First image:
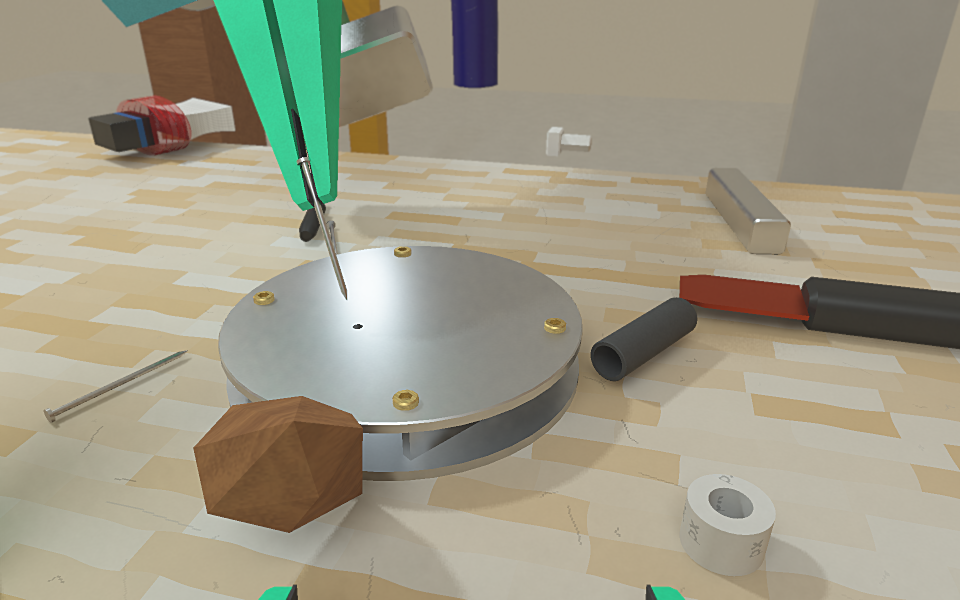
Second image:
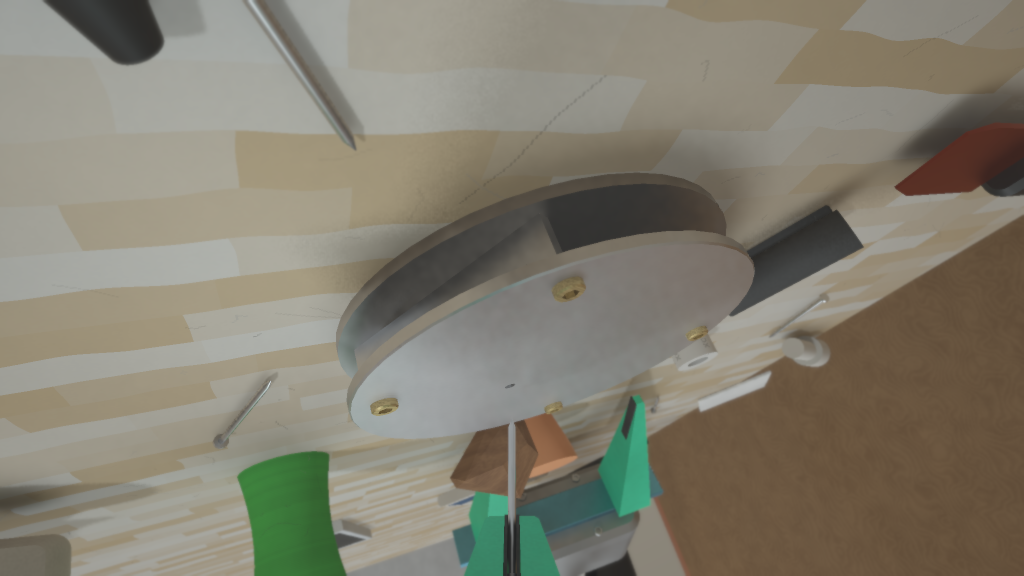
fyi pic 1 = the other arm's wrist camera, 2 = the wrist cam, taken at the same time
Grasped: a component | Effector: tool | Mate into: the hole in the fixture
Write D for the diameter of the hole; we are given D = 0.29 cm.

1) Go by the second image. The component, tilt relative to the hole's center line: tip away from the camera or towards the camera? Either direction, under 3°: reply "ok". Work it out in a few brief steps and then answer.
If it were straight, the component would be seen about 78° from end-on
It's seen about 48° from end-on
Its back end leans 78 - 48 = 30° towards the camera, so its tip points away from the camera
Final answer: Away
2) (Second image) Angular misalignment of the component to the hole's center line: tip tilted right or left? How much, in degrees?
Right, 14°
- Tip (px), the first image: (347, 300)
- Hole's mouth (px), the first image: (357, 326)
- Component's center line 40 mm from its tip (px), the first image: (304, 163)
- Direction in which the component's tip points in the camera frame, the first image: [0.30, 0.95, -0.03]
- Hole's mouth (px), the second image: (510, 386)
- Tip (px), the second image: (512, 419)
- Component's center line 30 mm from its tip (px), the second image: (512, 528)
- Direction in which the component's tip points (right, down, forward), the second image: [0.00, -0.56, 0.83]
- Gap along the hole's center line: 8.4 mm
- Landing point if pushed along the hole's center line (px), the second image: (501, 388)
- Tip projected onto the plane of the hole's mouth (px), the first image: (349, 327)
